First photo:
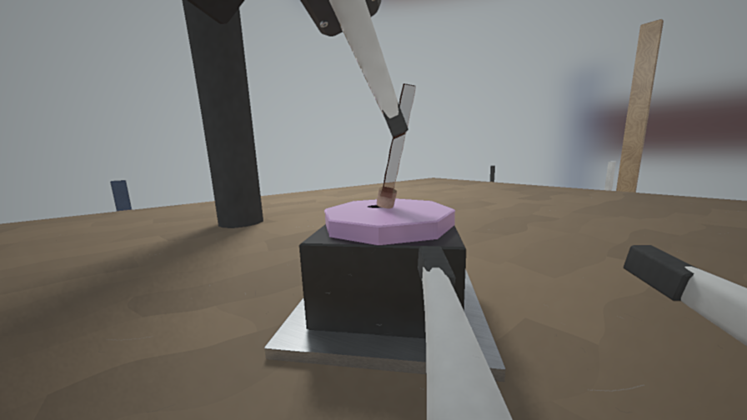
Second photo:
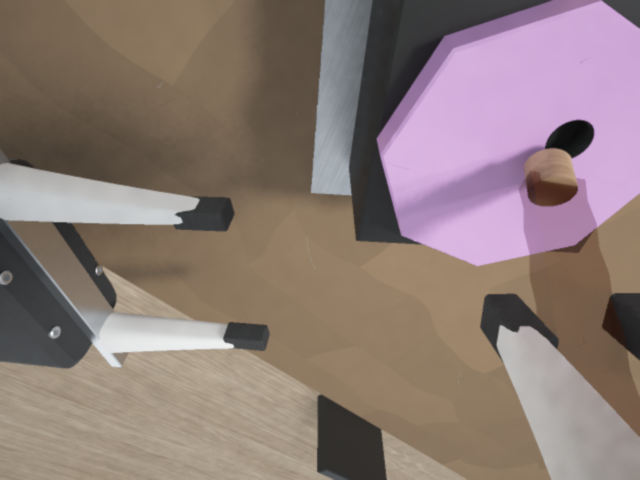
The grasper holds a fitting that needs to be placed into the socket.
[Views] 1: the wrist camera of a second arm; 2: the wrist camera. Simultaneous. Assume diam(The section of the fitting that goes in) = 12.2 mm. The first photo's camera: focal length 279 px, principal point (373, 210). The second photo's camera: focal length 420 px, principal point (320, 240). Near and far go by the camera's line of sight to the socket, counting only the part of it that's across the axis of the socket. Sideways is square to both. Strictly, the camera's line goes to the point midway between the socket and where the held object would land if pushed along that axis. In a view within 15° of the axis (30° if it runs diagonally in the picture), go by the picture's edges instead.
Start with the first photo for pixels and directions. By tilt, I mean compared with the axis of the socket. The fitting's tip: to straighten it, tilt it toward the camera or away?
Toward, by 11°.
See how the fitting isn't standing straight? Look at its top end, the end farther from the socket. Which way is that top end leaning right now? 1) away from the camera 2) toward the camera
2
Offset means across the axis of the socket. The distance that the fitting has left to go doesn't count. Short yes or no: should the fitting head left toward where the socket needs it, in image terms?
Yes
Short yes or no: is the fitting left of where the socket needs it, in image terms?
No
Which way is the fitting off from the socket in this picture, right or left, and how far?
Right, 6 mm
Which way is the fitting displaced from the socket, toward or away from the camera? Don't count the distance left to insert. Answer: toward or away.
toward
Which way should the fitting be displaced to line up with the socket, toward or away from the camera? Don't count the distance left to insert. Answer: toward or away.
away
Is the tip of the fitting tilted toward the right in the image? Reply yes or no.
no
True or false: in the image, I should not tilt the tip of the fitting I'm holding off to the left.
True
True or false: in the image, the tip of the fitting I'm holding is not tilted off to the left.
False
